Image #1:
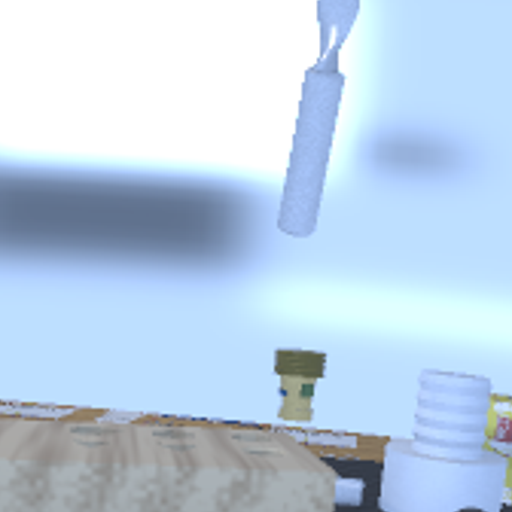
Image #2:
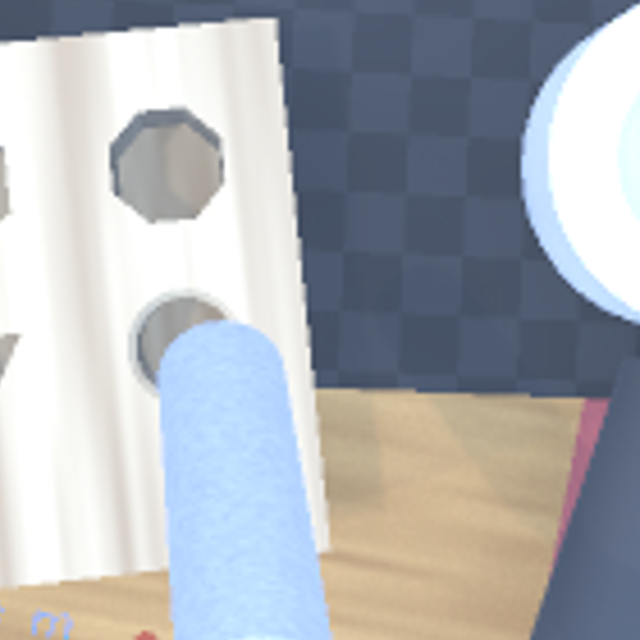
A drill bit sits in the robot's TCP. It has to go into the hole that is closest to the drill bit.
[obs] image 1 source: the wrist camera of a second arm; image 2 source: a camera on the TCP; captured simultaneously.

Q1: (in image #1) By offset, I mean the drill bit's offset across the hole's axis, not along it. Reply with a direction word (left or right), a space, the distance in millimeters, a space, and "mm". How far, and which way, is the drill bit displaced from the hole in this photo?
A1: right 3.7 mm
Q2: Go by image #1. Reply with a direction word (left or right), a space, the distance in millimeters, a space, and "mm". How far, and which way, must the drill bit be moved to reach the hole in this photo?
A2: left 3.7 mm
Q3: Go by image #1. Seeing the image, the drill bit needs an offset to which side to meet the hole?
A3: The left
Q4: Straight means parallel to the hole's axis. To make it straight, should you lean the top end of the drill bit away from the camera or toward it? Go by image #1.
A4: away
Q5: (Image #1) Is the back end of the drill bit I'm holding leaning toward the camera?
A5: Yes.
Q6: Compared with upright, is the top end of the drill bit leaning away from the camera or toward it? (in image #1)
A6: toward
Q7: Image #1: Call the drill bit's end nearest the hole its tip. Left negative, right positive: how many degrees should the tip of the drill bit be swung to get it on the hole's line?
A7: 6°
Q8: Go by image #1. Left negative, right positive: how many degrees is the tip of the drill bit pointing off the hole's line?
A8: -6°
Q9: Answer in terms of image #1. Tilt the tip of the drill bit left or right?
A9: Right
